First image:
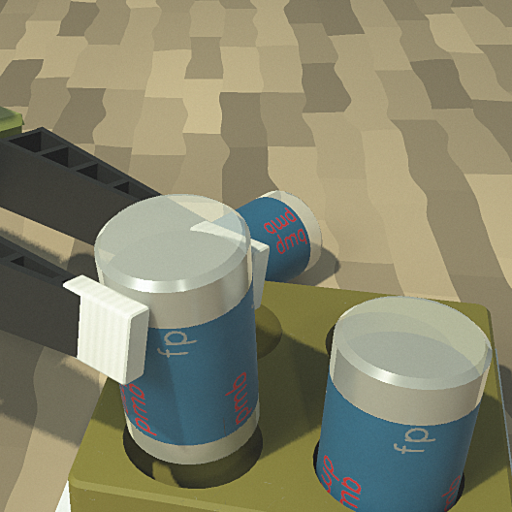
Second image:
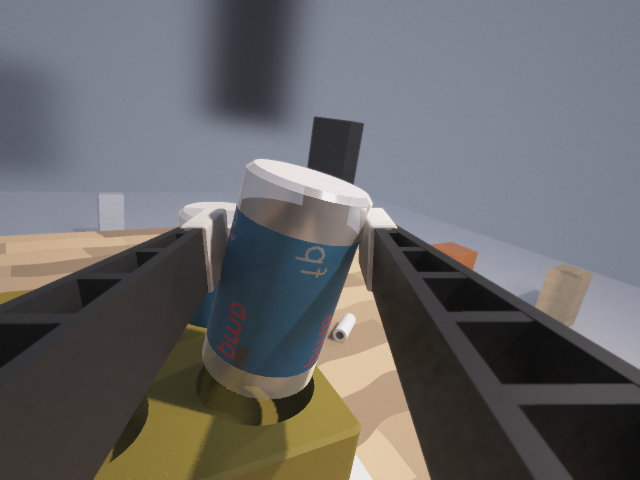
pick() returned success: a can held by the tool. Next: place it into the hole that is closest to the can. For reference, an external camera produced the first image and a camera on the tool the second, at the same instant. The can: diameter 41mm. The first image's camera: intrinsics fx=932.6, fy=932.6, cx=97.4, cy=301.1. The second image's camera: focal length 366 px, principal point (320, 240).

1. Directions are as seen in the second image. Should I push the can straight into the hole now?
No. Swing the can's rear end 9° left, pivoting on its leading end. Then slide it straight in.
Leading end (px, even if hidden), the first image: (192, 416)
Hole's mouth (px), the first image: (192, 437)
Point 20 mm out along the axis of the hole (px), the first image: (193, 388)
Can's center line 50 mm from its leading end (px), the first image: (177, 295)
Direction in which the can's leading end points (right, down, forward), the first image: [0.15, 0.74, 0.65]
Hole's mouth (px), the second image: (257, 379)
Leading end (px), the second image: (257, 361)
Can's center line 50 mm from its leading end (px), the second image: (294, 238)
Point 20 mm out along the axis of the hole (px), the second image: (262, 334)
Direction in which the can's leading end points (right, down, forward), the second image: [-0.29, 0.91, 0.29]
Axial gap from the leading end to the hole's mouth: 8.5 mm
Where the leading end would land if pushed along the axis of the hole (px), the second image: (255, 380)
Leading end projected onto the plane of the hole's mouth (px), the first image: (192, 436)
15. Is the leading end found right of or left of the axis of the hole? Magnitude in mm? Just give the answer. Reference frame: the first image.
0.0 mm
